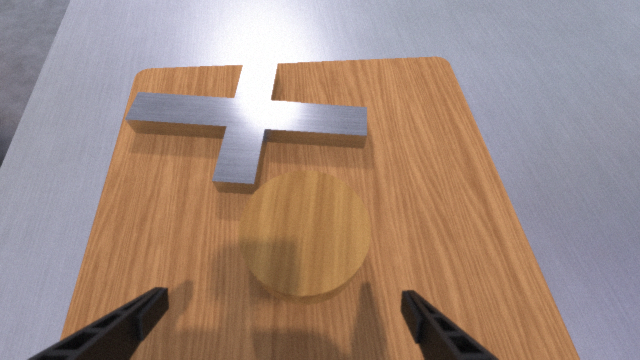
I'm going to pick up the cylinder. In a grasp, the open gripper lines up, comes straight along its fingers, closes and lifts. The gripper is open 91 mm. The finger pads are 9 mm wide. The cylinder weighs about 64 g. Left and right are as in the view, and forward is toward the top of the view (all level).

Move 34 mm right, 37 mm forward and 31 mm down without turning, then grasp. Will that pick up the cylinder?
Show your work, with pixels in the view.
Open fingertips: (271, 235) and (438, 238)
Their height above the table: 21 mm
Way in: a finger hits the cylinder at (259, 253).
Answer: No.

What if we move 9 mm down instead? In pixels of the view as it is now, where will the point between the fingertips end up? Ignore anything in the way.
(287, 302)

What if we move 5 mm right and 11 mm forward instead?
(298, 271)
